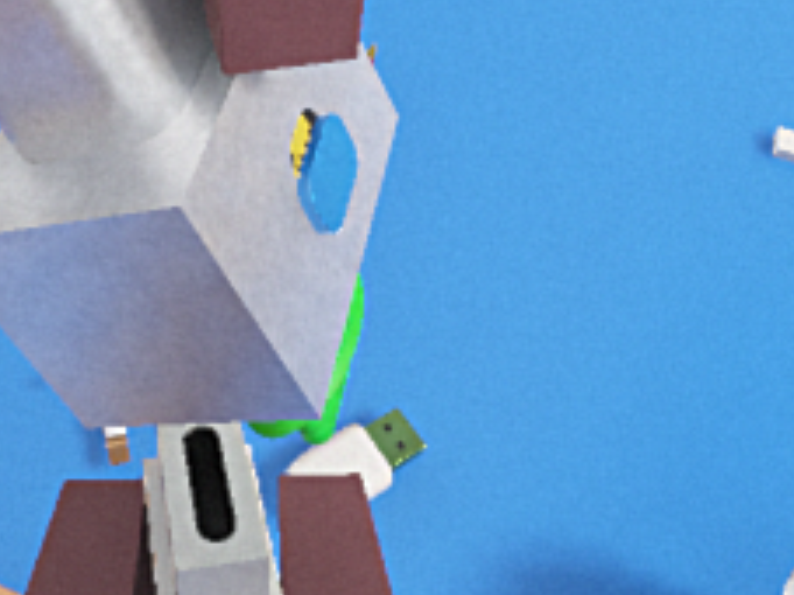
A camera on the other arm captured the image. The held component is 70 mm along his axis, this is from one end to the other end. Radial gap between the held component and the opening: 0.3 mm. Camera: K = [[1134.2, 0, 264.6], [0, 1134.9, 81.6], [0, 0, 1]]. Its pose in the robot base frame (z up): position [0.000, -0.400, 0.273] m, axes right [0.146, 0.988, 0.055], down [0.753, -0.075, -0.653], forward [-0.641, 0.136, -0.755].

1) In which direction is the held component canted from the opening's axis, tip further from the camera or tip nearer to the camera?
further
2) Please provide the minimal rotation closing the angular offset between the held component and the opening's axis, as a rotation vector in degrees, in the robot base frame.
[-24, 0, -8]
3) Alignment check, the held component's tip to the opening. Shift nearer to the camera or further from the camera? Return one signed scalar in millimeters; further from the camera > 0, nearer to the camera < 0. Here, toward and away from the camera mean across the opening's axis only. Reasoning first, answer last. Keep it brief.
Tip at x=332, y=385, opening at x=208, y=480
Gap along the axis ≈ 11.0 mm
Pushed straight in, it lands at x=328, y=474
Its miss has a component of 7.0 px further from the camera
Scale that way ≈ 8.91 px/mm
Offset = 7.0 / 8.91 = 0.8 mm
Final answer: -0.8
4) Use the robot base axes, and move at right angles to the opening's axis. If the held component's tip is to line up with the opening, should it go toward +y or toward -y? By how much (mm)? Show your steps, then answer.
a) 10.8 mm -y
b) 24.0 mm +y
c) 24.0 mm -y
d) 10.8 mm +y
Move to the right ≈ -10.8 mm, along [0.15, 0.99, 0.05]
Move further from the camera ≈ -0.8 mm, along [-0.93, 0.16, -0.32]
y: -10.8 × 0.99 + -0.8 × 0.16 = -10.8 mm
Final answer: a
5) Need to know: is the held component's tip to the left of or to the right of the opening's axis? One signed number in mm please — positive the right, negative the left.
10.8
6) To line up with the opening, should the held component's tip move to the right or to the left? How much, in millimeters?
left, 10.8 mm
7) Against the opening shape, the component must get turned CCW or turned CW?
CCW
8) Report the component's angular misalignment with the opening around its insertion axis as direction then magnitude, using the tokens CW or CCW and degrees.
CW 28
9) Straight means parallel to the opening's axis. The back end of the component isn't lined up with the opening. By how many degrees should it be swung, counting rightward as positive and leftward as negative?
+25°
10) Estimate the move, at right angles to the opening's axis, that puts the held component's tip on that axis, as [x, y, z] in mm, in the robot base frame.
[-0.9, -10.8, -0.3]
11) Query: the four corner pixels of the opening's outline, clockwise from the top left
x=183, y=430, x=215, y=425, x=236, y=536, x=201, y=541
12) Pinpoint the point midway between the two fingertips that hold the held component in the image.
x=20, y=41
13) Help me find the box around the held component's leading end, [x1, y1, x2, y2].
[304, 331, 358, 444]
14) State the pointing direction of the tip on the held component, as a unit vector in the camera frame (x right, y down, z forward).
[0.42, 0.75, 0.52]
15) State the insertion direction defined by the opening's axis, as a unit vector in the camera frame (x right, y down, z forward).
[0.00, 0.86, 0.50]
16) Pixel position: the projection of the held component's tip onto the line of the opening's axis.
x=205, y=391
